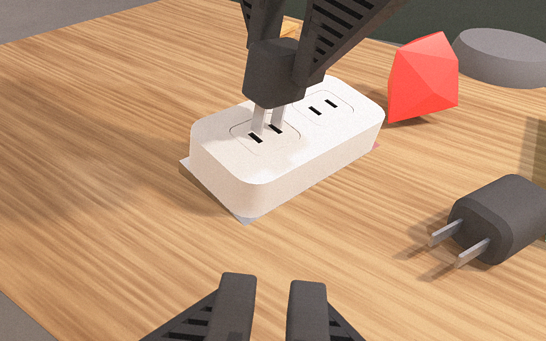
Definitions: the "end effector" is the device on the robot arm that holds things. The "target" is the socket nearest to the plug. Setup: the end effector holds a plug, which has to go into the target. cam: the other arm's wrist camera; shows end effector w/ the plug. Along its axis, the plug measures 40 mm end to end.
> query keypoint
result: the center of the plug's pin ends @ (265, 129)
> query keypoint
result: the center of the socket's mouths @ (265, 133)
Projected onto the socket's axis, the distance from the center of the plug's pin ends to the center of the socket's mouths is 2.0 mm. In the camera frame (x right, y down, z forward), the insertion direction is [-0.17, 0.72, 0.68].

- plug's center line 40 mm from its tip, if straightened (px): (281, 51)
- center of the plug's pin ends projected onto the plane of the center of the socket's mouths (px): (265, 132)

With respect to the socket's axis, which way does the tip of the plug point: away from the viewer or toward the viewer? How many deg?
toward, 8°

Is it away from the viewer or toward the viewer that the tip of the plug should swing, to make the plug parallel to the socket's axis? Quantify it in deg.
away, 8°

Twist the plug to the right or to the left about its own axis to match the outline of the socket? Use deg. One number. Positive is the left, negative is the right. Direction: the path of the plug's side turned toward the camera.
0
